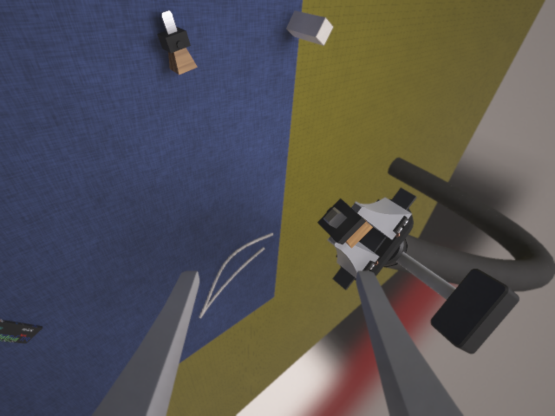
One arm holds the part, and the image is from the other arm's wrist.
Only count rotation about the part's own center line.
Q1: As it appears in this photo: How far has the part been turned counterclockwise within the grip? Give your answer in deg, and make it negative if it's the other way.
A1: -8

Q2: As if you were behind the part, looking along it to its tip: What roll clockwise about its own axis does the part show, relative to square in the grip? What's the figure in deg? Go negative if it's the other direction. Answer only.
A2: -8
